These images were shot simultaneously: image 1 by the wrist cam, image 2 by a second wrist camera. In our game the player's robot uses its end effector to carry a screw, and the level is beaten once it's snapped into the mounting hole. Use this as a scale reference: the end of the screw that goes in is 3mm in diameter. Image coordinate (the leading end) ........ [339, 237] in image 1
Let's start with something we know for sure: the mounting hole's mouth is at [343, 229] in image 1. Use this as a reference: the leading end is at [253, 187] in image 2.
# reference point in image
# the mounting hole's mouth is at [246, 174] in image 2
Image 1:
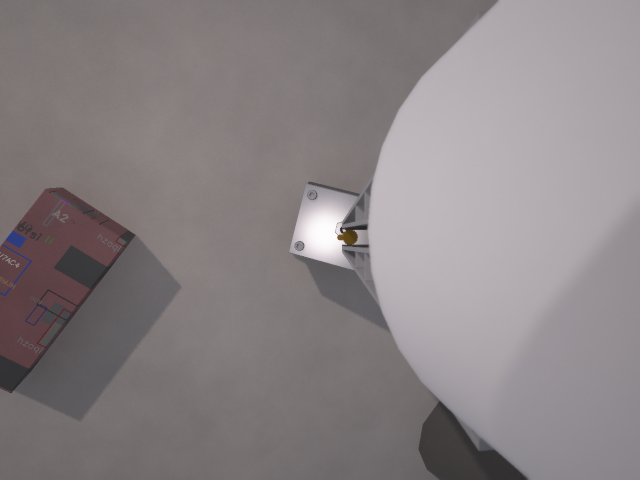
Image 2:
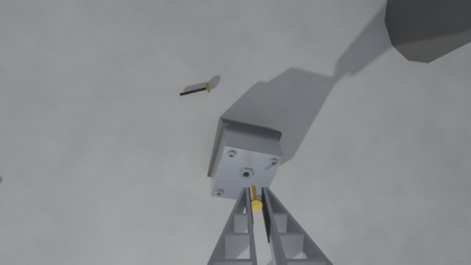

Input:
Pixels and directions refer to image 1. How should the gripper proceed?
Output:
Swing the screw's tail end 18.3 degrees left and 2.6 degrees toward the bottom of the picture, pivoting on its leading end. Shift the screw 1 mm right and 4 mm toward the top of the picture. Then push it straight in.
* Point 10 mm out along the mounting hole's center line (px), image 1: [342, 230]
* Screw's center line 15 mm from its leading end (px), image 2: [255, 198]
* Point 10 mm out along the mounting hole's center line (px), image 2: [247, 184]
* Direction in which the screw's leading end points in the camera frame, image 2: [0.00, -0.25, 0.97]
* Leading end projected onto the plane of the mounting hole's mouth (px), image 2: [251, 175]
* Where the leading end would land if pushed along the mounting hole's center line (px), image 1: [341, 236]
